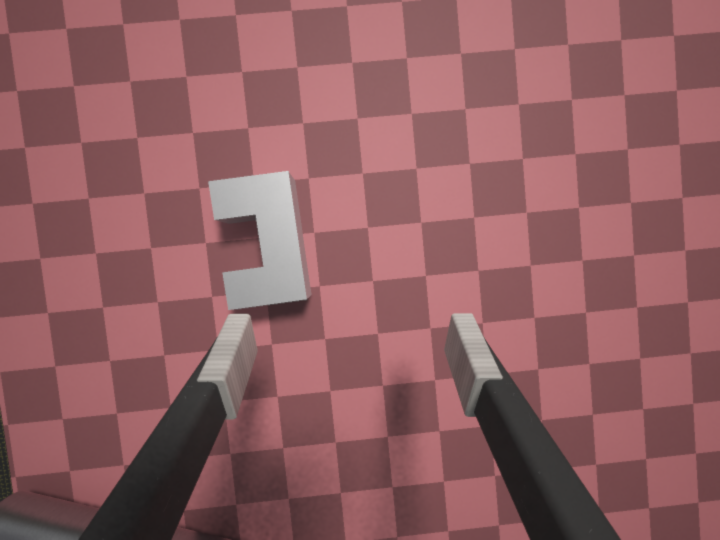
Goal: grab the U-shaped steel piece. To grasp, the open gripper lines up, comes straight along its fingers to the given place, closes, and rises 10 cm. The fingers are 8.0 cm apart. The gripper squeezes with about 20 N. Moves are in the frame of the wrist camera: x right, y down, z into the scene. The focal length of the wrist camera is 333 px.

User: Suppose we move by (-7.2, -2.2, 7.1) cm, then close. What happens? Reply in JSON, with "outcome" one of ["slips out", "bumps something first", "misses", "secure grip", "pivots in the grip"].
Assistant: {"outcome": "bumps something first"}
